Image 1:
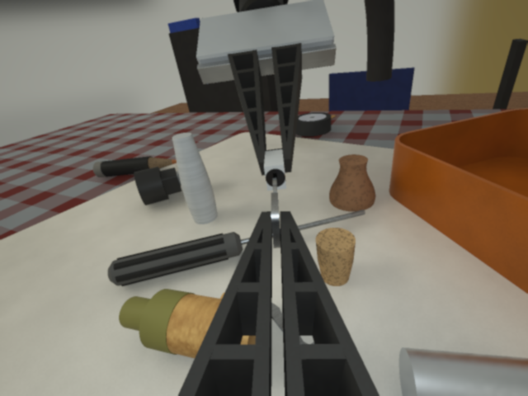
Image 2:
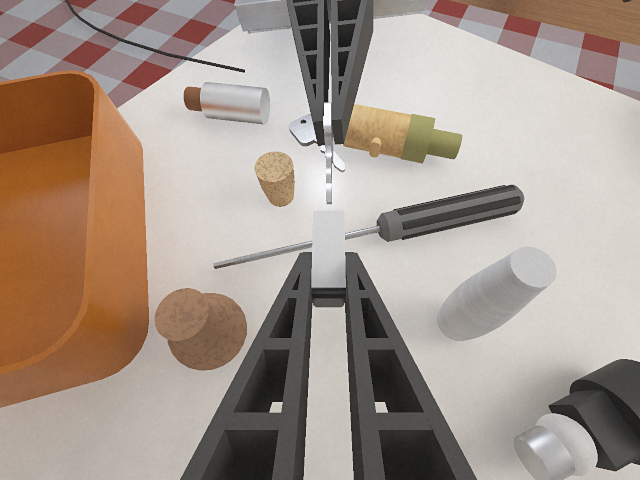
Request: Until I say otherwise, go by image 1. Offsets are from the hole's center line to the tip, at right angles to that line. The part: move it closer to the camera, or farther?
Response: Farther
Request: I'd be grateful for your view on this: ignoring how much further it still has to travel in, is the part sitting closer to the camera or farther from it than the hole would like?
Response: closer
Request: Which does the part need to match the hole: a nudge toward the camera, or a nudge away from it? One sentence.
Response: It needs a nudge away from the camera.
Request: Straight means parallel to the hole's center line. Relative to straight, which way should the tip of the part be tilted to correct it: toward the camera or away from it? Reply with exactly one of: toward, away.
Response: away
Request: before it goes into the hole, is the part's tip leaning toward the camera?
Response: yes
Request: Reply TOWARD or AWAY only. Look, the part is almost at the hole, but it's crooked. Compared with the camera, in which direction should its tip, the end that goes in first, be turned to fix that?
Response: AWAY
